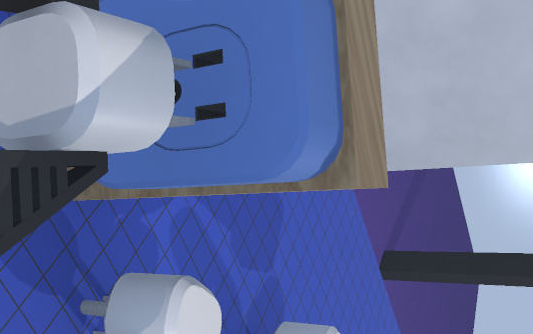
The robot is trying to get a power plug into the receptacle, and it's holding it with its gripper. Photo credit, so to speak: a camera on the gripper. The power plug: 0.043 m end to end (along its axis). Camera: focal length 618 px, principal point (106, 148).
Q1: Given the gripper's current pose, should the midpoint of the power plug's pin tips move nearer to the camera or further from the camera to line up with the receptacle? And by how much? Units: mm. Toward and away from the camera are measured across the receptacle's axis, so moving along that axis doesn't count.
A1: 0.4 mm nearer
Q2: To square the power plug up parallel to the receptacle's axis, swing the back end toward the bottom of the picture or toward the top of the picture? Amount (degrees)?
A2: 1 degree up
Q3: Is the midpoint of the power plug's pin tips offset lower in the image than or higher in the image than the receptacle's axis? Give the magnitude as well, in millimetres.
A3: 3.4 mm lower
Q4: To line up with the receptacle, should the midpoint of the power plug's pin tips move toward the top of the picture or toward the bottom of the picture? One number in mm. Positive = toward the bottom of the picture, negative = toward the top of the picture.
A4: -3.4
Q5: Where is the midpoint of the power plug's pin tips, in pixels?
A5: (163, 97)
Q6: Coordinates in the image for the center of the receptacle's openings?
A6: (190, 88)
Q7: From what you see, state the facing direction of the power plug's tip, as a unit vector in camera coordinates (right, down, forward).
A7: [0.64, 0.02, 0.77]
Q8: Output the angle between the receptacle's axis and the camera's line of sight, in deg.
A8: 33
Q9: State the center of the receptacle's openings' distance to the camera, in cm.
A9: 15.2 cm
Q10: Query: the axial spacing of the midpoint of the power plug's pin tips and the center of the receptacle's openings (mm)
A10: 9.7
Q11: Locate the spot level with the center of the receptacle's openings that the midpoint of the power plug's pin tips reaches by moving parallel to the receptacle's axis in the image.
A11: (185, 102)
